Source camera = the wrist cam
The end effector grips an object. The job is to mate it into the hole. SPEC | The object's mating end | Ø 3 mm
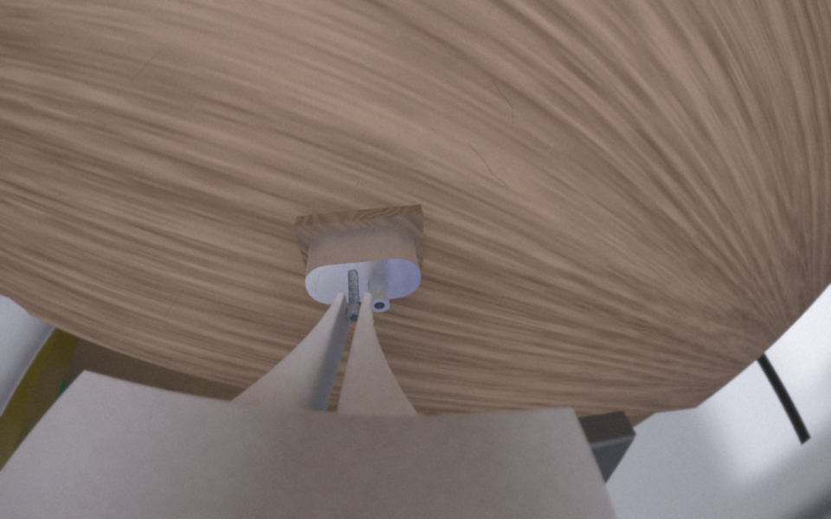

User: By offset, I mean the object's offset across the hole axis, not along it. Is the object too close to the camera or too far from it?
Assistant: Too close

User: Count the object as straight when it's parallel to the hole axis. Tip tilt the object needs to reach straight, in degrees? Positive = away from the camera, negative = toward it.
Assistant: -5°

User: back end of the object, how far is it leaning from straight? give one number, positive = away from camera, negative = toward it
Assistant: -5°

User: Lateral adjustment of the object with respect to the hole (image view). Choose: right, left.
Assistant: Right

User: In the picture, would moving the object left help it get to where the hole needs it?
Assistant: No

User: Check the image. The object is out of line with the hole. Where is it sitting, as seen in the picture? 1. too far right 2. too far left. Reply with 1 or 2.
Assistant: 2
